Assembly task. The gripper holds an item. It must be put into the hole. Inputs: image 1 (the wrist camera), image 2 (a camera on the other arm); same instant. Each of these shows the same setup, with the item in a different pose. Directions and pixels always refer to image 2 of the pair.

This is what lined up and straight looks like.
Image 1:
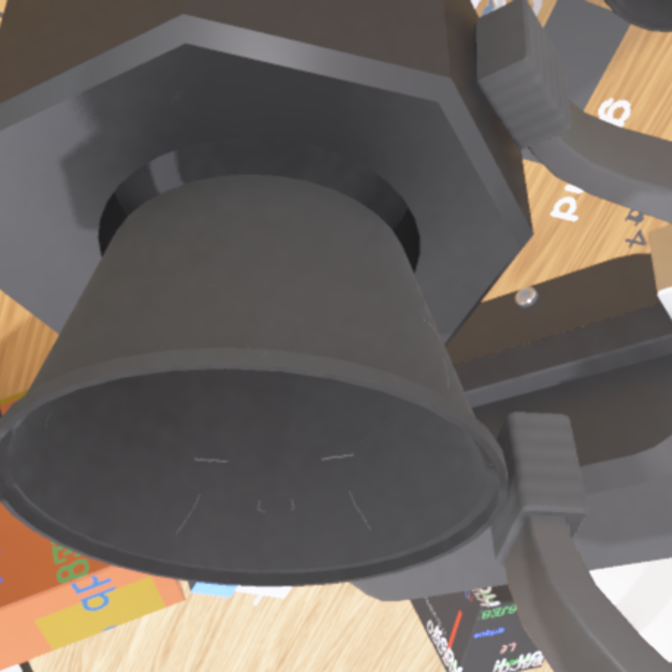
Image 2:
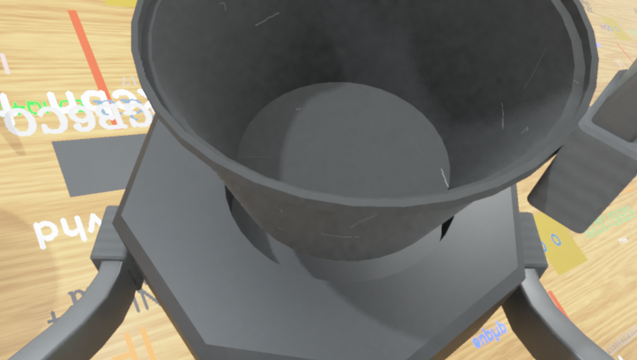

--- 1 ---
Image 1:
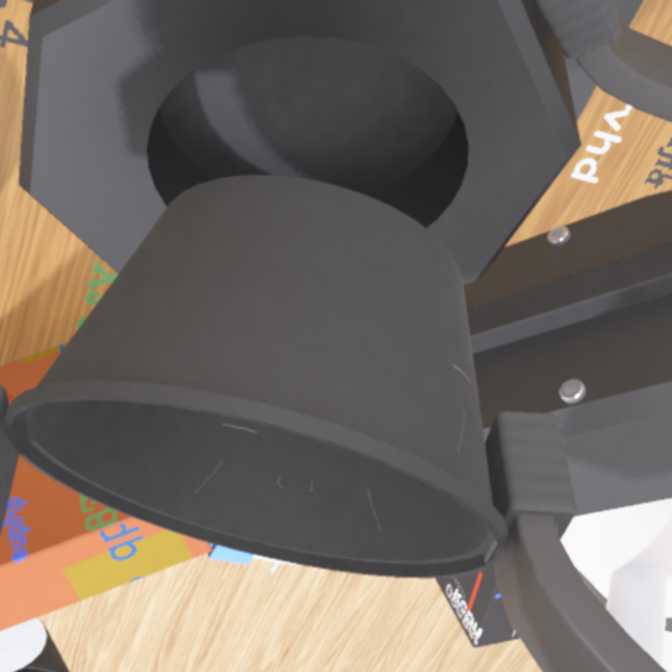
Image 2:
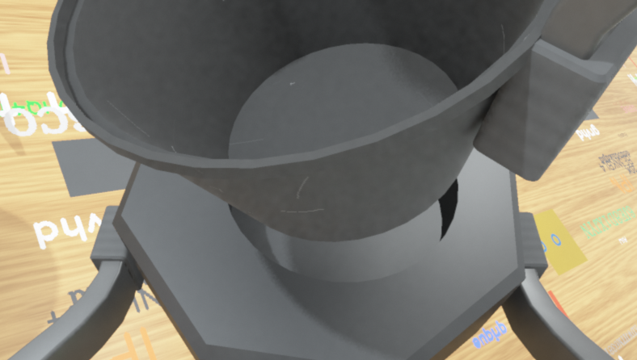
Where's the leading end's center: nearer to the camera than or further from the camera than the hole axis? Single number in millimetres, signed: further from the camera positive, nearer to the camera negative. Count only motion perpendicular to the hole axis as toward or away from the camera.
-2.9
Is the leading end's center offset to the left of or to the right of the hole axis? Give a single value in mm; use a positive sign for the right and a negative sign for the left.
-0.9
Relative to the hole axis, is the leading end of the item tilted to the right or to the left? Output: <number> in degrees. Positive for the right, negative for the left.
15
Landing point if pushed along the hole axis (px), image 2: (335, 184)

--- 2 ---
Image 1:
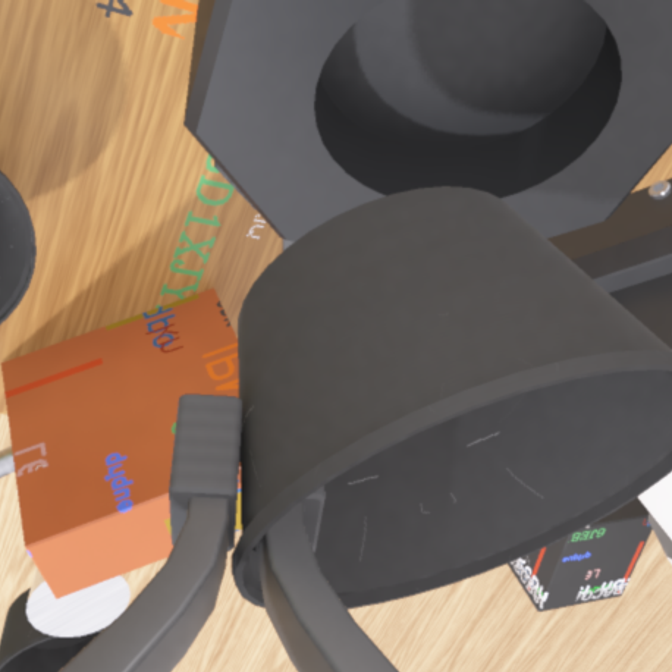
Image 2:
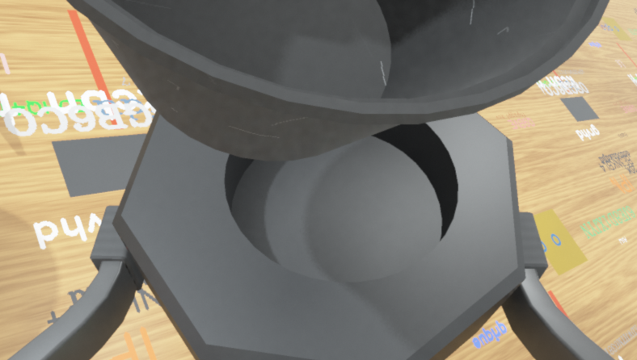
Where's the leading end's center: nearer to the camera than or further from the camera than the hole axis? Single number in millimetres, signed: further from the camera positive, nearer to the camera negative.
3.4
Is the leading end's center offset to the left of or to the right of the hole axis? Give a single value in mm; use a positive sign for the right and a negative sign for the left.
-15.5
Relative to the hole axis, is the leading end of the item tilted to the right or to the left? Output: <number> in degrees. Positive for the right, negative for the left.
-14
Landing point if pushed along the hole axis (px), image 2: (271, 159)

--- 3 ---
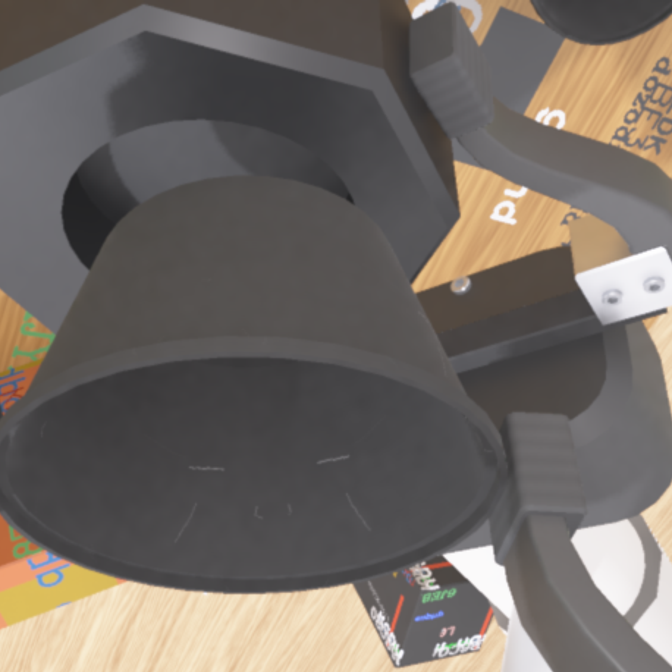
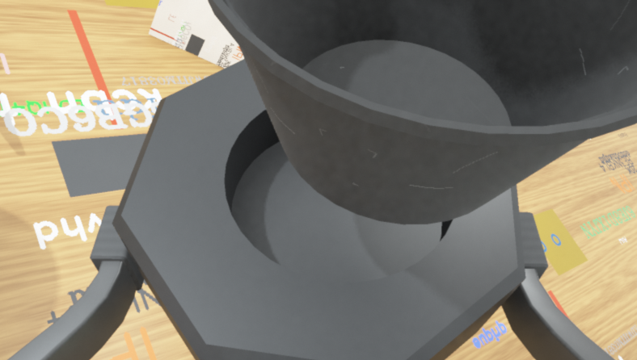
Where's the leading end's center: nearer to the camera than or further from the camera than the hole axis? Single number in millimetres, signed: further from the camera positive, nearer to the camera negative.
3.3
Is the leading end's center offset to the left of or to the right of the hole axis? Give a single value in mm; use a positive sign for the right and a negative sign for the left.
9.1
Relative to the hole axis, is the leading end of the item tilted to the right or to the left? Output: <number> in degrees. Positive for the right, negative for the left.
-2
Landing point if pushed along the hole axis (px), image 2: (384, 169)
